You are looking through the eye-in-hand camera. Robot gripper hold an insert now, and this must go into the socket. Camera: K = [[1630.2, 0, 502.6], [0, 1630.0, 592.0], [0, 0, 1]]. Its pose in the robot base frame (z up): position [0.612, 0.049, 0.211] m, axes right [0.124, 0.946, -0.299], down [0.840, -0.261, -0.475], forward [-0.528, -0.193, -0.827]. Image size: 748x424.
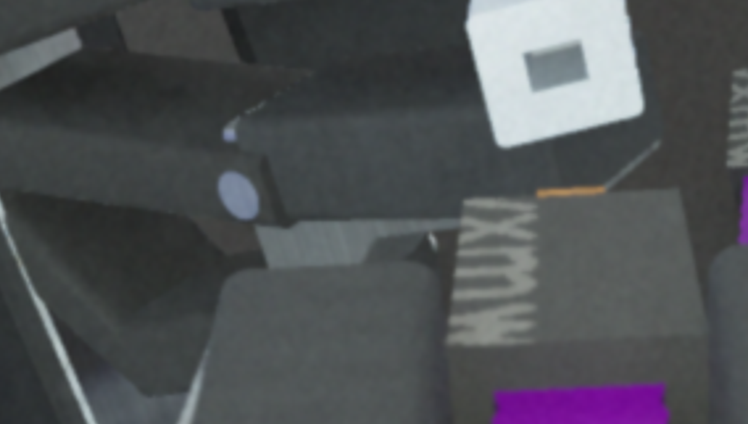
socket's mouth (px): [556, 66]
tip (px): [571, 209]
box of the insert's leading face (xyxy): [537, 186, 605, 233]
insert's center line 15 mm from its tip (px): [575, 307]
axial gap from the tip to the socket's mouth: 20.7 mm
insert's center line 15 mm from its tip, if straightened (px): [575, 307]
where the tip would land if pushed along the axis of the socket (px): [567, 109]
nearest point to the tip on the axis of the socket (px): [558, 160]

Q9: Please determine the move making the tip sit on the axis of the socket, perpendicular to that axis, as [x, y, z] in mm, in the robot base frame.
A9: [-1.4, 0.2, 2.9]

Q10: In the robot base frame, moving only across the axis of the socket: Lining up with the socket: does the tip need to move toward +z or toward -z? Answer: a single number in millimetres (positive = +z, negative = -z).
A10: 2.9

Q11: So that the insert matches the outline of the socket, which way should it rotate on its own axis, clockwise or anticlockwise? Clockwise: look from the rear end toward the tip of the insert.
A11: anticlockwise

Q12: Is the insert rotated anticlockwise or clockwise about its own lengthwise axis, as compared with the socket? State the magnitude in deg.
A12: 11° clockwise

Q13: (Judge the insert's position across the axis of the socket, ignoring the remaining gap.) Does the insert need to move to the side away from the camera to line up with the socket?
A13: No

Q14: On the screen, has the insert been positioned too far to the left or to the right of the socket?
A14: It has been positioned too far to the right.

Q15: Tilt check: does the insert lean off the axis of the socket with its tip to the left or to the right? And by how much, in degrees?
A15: 0°

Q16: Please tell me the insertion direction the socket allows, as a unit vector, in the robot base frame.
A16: [-0.90, 0.00, -0.44]
